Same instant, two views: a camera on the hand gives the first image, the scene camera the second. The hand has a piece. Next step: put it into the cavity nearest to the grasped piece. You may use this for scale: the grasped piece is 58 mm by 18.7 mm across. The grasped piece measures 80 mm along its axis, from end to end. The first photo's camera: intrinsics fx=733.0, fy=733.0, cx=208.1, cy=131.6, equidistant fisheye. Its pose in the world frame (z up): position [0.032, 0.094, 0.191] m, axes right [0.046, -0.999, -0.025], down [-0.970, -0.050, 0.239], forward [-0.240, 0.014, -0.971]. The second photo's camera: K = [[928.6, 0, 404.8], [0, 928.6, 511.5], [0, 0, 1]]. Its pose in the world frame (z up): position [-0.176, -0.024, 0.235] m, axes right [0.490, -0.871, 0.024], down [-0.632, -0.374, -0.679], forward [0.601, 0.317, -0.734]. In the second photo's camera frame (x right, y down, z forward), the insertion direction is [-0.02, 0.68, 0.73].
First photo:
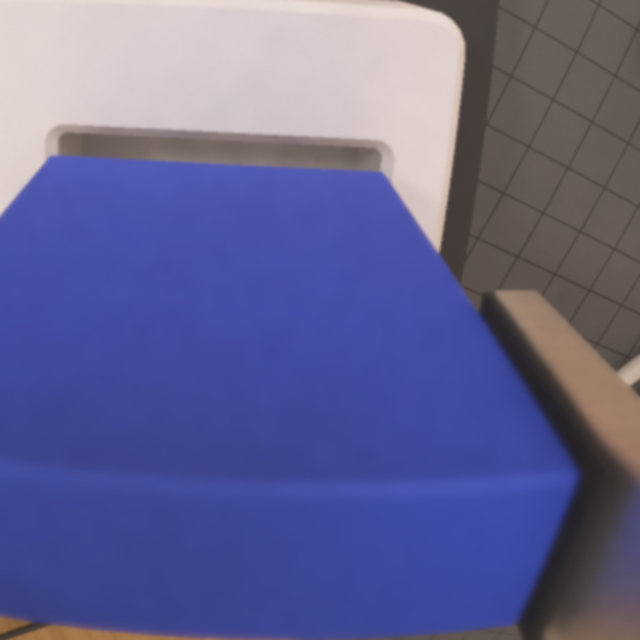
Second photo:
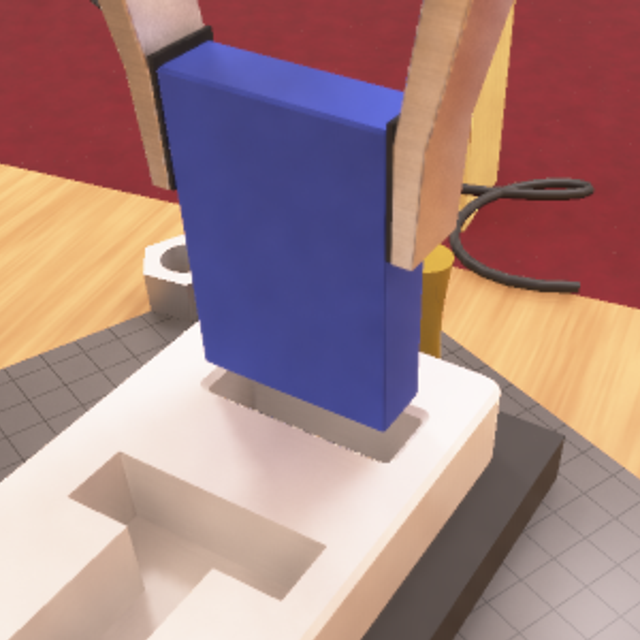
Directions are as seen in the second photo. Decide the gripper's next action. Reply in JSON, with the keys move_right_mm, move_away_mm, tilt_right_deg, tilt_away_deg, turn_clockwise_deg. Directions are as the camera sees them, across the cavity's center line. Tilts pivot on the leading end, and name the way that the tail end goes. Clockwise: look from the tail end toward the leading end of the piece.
{"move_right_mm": 0.6, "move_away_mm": 0.1, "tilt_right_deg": 0, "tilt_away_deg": 0, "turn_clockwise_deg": 0}
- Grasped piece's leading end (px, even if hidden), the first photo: (214, 214)
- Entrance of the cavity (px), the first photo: (217, 197)
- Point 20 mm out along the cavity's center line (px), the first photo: (215, 239)
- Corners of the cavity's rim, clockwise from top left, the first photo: (55, 134), (385, 150), (372, 256), (56, 240)
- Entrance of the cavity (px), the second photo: (313, 399)
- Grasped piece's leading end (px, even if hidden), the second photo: (310, 378)
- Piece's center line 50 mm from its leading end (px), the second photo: (299, 212)
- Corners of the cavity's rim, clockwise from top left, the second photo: (204, 384), (248, 346), (425, 415), (387, 459)
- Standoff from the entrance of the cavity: 8 mm
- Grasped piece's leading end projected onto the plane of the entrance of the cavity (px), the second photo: (311, 400)
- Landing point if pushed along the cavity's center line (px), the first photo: (215, 199)
